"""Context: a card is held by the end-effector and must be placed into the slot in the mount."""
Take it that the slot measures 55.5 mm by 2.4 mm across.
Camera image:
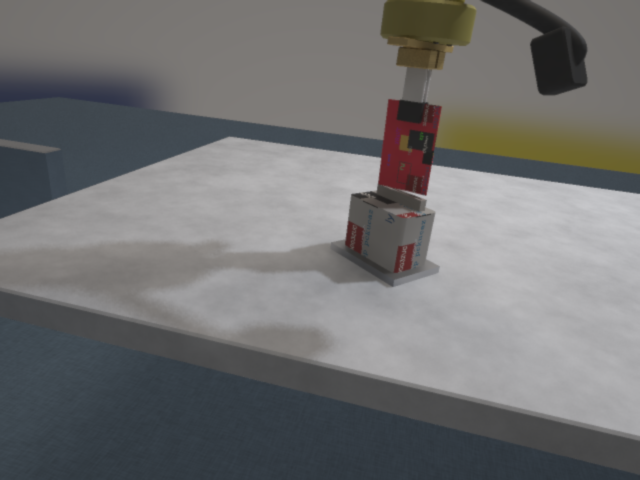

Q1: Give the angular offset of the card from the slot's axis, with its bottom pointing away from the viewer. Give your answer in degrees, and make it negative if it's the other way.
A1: 1.5
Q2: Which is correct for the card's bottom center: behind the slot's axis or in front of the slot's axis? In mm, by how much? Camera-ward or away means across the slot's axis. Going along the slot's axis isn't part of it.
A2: Unclear from this view: probably between 2.0 mm in front and 14.0 mm behind. I'd look again from closer, or from another side.
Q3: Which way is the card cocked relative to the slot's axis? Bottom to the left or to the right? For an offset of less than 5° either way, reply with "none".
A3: none
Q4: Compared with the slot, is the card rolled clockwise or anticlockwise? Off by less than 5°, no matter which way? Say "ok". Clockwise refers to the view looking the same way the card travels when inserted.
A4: Anticlockwise
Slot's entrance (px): [401, 191]
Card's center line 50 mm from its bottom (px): [408, 140]
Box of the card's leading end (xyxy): [378, 184, 425, 195]
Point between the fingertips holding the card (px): [410, 121]
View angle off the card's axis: 73.4°
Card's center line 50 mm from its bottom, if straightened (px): [409, 140]
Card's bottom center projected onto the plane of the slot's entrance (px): [401, 191]
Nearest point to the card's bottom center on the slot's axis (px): [401, 189]
